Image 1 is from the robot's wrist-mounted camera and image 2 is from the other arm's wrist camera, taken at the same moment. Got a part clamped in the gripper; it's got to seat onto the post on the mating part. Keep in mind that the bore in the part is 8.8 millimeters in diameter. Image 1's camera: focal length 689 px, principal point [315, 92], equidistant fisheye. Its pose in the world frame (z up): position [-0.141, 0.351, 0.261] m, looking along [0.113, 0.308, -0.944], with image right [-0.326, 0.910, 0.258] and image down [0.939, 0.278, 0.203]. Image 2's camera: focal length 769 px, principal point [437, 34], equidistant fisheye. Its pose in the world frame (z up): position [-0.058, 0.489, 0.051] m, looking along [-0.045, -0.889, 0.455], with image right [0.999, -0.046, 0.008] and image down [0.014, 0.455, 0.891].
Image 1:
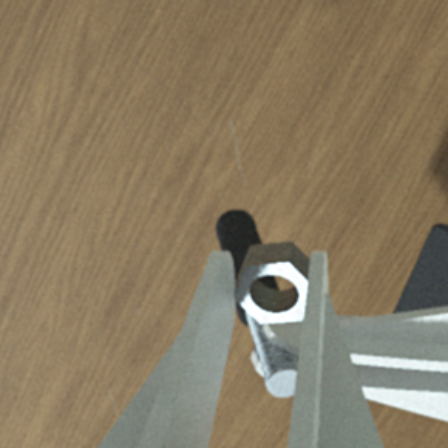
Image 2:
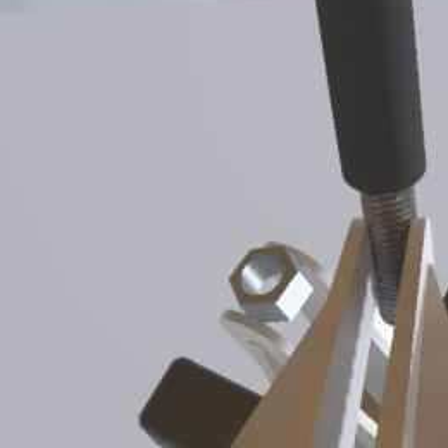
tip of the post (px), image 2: [403, 311]
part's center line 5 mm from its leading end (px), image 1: [275, 287]
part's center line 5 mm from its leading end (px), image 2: [273, 288]
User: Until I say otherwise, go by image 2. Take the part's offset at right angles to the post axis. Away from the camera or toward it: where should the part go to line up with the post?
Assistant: Toward it
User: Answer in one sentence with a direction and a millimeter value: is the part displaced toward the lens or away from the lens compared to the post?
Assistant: It is displaced 19.7 mm away from the lens.
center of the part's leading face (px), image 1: [278, 271]
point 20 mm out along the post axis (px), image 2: [413, 383]
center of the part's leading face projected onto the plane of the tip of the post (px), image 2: [257, 259]
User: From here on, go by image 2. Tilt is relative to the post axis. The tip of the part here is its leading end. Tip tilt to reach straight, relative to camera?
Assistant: 9.2° away from the camera.
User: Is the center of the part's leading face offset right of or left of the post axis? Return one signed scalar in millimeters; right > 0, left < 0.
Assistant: -22.5
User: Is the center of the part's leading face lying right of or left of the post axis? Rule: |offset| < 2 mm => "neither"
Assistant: left
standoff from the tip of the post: 3.9 mm
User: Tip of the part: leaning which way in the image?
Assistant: Left
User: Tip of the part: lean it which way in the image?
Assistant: Right
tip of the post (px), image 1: [285, 384]
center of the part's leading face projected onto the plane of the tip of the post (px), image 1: [274, 261]
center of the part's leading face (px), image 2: [261, 274]
